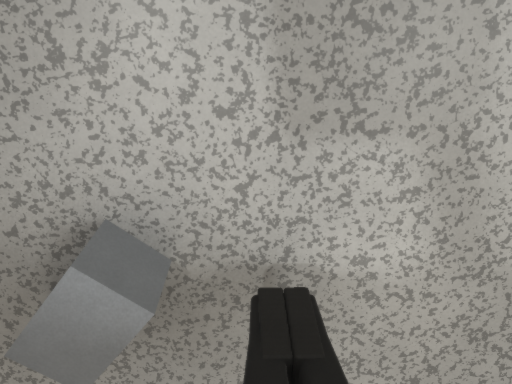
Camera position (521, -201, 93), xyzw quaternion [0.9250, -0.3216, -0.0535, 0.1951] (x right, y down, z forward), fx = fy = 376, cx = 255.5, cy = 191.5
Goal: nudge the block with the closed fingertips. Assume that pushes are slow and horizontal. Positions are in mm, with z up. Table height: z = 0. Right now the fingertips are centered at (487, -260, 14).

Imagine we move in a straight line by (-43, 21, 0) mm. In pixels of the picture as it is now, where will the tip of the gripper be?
(108, 339)

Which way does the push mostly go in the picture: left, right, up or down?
left

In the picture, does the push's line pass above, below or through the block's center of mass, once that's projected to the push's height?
Below it

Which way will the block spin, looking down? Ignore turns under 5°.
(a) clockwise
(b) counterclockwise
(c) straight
a
